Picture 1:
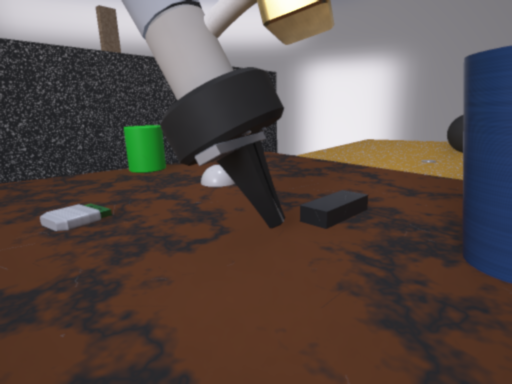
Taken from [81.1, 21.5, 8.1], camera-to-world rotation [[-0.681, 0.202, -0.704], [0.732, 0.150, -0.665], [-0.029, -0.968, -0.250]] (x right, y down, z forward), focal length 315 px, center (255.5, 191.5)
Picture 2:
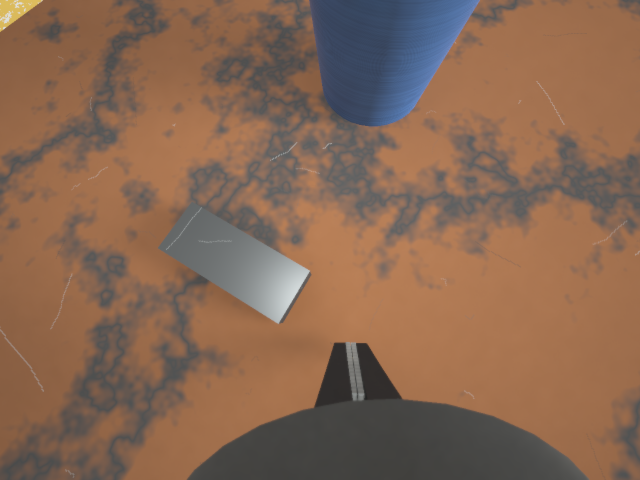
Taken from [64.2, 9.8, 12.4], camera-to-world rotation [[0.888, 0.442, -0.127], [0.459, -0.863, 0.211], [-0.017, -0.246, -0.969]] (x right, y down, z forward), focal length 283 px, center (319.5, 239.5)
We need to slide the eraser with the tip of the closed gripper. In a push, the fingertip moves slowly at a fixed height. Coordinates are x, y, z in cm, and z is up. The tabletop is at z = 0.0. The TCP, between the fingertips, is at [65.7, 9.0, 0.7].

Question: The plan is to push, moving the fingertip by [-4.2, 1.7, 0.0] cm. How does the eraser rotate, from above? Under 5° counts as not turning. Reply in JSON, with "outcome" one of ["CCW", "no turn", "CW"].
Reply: {"outcome": "CCW"}

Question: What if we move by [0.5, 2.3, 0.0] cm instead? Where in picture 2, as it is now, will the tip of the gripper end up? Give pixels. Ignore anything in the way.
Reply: [386, 304]

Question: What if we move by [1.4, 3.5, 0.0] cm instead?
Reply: [418, 286]

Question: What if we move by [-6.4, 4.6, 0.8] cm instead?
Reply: [262, 176]

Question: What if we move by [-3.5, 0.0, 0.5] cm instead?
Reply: [270, 309]
